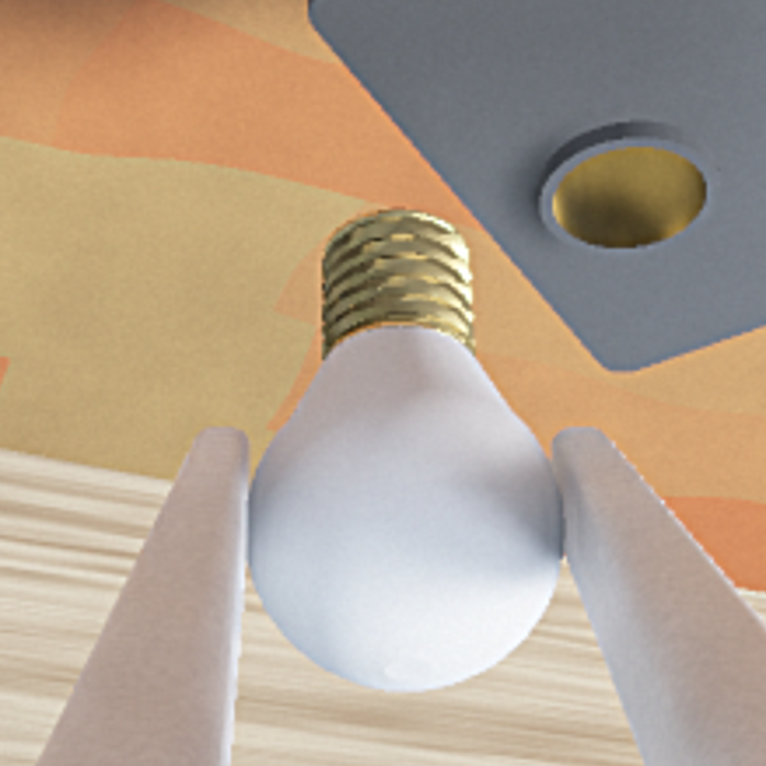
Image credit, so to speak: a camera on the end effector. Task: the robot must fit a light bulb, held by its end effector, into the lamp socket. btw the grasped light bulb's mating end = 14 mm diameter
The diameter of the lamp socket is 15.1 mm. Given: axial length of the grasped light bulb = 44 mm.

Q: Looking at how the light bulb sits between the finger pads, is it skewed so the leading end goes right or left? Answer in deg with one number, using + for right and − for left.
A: 0
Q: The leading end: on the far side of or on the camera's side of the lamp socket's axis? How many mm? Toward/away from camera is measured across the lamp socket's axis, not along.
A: camera's side, 8.9 mm
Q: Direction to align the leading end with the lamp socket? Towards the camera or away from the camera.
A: away
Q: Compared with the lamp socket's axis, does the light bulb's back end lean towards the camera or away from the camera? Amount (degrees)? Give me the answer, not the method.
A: towards, 1 degree
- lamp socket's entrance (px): [629, 199]
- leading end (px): [394, 254]
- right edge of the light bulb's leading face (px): [466, 247]
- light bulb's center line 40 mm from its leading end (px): [407, 627]
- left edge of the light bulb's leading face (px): [323, 260]
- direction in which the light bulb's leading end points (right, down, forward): [0.00, -0.84, 0.55]
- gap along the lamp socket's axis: 11.8 mm
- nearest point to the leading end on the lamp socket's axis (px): [640, 293]
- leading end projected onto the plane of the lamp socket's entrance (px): [391, 159]
